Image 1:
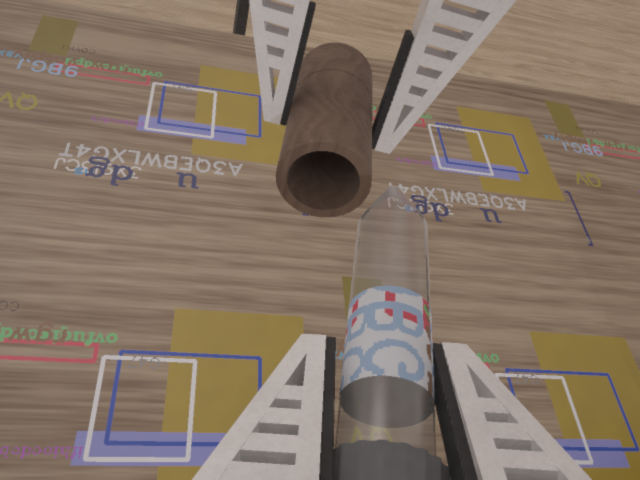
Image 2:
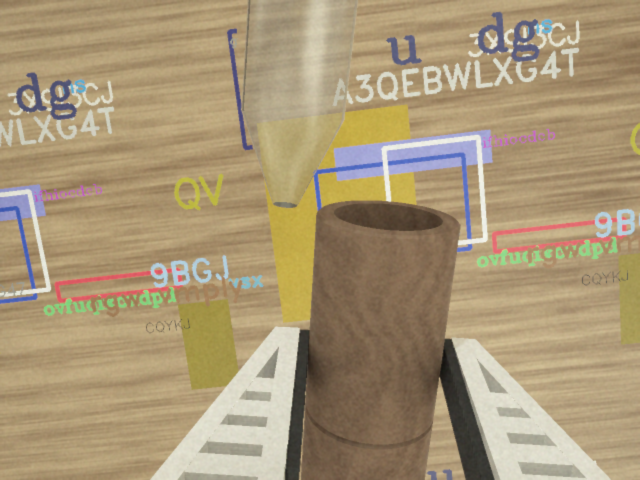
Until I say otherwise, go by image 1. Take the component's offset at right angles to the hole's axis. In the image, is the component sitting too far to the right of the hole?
Yes
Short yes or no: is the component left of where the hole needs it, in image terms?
No
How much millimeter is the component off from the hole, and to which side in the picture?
17.1 mm to the right
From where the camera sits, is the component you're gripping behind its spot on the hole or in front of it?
Behind
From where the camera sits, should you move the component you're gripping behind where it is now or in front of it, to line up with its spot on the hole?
In front
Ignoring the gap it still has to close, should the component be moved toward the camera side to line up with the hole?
Yes
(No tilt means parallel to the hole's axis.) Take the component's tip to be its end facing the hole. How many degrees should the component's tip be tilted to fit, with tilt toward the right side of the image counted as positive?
-3°
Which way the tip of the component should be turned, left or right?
It should be turned to the left.
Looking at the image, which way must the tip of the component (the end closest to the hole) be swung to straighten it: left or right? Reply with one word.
left
